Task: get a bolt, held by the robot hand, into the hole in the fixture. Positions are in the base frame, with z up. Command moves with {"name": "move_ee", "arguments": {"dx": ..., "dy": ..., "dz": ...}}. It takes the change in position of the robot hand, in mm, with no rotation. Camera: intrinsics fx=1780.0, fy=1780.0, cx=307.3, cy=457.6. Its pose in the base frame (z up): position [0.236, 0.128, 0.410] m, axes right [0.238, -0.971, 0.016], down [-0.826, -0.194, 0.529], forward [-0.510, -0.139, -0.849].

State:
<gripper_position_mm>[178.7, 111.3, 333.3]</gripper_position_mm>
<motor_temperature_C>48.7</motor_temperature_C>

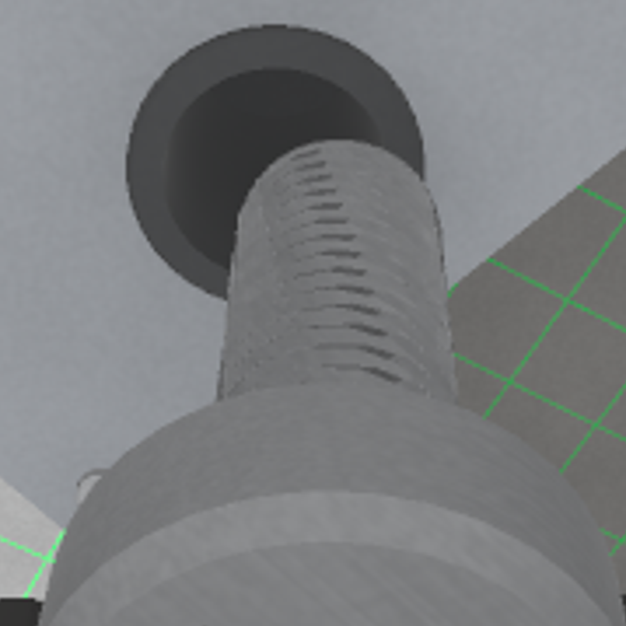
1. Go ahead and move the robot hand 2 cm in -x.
{"name": "move_ee", "arguments": {"dx": -20.0, "dy": 0.0, "dz": 0.0}}

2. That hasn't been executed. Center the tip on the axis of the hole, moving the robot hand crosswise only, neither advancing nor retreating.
{"name": "move_ee", "arguments": {"dx": 2.4, "dy": 5.6, "dz": 0.0}}
